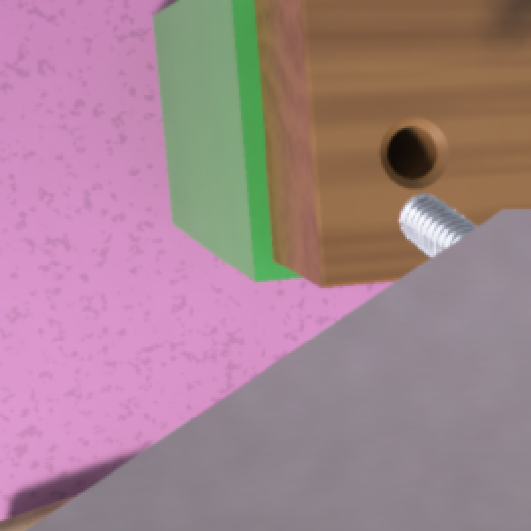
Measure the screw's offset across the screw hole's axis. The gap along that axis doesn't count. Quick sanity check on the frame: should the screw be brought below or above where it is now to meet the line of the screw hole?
Above
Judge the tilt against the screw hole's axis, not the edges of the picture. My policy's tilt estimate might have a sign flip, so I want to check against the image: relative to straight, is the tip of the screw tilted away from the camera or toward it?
The tip is tilted toward the camera.
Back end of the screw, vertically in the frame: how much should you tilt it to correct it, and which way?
12°, up
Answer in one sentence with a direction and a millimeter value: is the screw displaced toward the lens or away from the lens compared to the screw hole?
It is displaced 4.8 mm toward the lens.
